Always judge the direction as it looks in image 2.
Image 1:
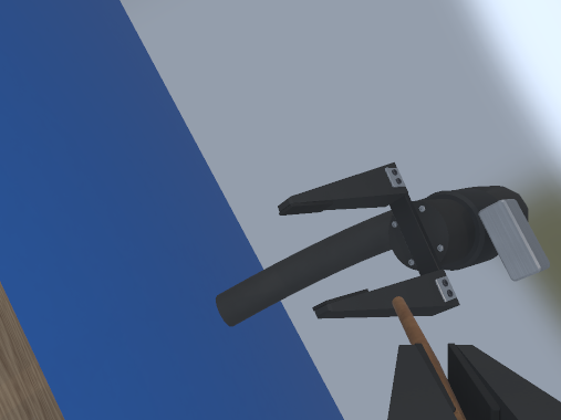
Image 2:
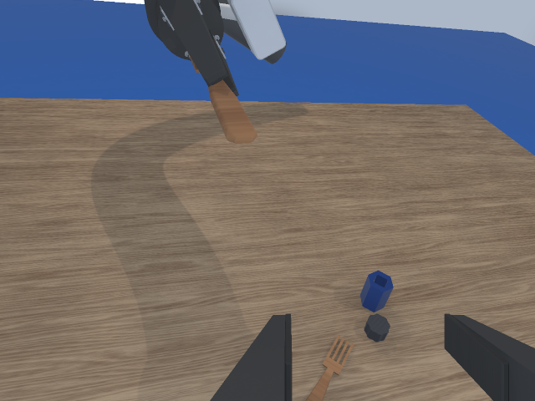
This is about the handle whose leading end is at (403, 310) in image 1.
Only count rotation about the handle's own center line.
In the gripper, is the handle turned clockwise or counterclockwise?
clockwise
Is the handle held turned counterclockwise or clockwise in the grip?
clockwise
